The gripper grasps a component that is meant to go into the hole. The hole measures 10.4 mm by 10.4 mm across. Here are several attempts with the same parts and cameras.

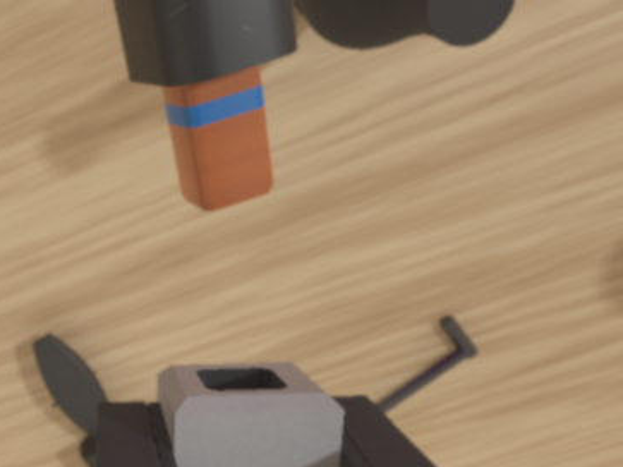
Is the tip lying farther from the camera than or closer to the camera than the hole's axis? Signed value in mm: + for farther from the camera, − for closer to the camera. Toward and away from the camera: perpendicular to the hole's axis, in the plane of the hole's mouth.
10.2
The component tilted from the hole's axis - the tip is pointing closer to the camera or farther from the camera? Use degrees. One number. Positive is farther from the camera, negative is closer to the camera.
13.1
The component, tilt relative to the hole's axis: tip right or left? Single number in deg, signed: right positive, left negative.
10.5
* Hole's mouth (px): (240, 378)

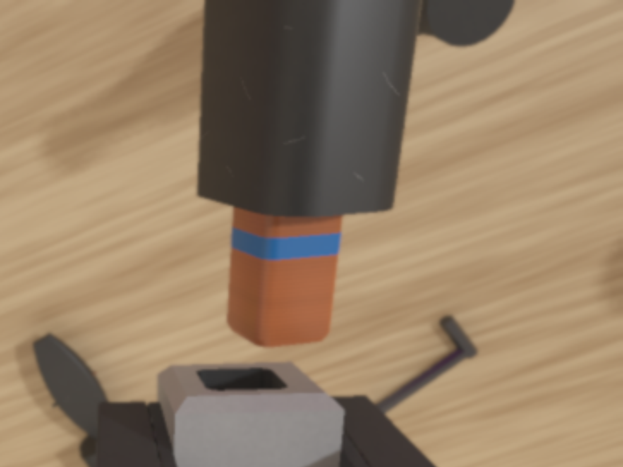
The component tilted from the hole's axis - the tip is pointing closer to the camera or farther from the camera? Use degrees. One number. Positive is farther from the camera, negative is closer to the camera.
4.5
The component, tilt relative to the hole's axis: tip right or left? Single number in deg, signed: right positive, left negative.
-1.1
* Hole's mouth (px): (240, 378)

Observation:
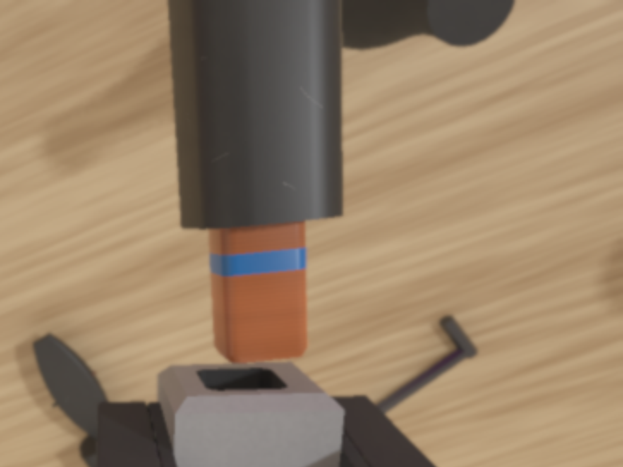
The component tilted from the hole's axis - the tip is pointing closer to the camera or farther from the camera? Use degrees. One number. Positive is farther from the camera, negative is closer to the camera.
-3.1
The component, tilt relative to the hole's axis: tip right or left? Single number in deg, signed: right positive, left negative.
4.8
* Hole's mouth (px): (240, 378)

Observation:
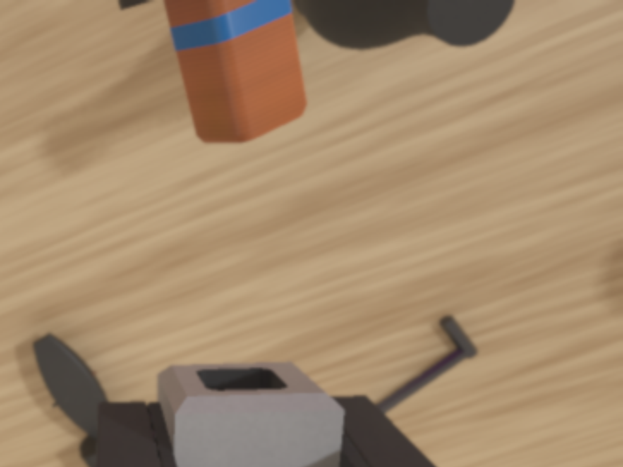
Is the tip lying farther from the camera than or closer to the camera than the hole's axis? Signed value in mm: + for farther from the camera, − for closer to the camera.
-0.1
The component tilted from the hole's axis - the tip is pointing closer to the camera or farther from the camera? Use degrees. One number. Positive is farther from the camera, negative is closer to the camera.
14.4
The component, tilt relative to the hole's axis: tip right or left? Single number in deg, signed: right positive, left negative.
14.4
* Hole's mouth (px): (240, 378)
